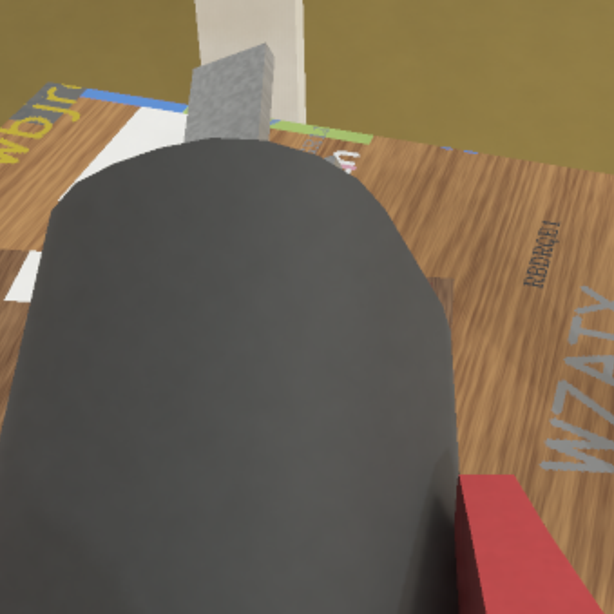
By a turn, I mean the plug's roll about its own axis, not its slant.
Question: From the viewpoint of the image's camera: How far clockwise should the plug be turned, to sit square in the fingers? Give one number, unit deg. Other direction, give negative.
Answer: +24
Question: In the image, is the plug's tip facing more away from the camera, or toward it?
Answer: Away
